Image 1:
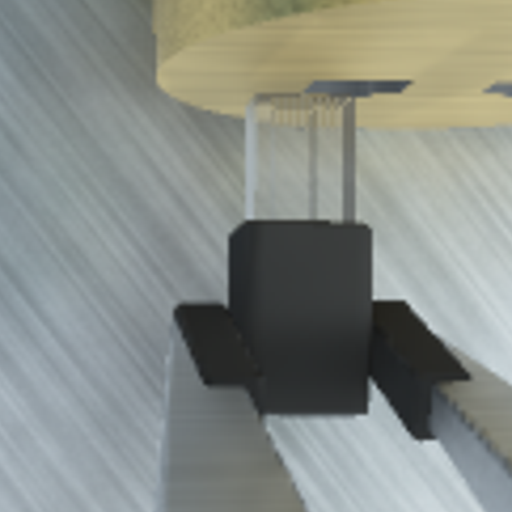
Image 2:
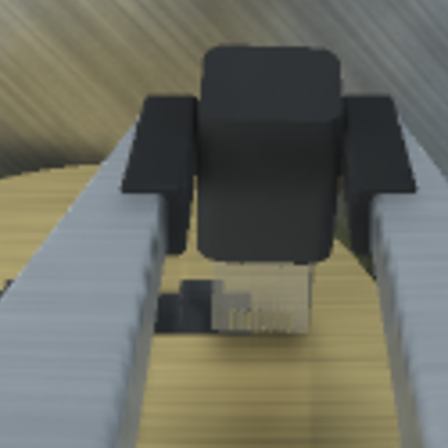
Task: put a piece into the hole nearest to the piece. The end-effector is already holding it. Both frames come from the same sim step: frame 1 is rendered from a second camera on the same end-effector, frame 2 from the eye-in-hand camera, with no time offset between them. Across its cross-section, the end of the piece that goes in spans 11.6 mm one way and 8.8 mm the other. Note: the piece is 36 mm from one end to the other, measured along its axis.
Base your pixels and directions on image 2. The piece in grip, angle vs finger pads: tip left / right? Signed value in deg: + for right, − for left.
-2

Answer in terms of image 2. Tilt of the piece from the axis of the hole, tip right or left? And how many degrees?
Left, 2 degrees

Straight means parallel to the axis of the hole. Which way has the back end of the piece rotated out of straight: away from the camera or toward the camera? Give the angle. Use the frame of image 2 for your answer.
Toward the camera, 2°

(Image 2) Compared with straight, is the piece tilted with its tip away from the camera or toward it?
It's tilted with its tip away from the camera.

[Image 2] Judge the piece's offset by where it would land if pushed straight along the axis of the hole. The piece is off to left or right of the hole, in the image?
Right

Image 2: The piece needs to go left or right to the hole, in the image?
Left

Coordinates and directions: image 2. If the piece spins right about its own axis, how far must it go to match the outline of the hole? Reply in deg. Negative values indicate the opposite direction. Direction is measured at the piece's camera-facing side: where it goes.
1
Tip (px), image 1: (299, 100)
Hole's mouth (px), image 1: (357, 87)
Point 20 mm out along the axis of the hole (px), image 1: (363, 256)
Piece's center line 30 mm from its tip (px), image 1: (298, 359)
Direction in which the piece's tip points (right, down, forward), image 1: [0.04, -0.98, 0.20]
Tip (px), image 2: (260, 312)
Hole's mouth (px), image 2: (201, 313)
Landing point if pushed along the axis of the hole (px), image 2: (260, 323)
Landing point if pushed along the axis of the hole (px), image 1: (299, 84)

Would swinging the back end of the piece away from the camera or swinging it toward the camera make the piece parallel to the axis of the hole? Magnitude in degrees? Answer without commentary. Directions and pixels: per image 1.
Away, 2 degrees

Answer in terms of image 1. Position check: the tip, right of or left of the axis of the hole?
Left

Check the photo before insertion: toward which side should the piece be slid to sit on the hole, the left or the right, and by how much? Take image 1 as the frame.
The right, 7 mm
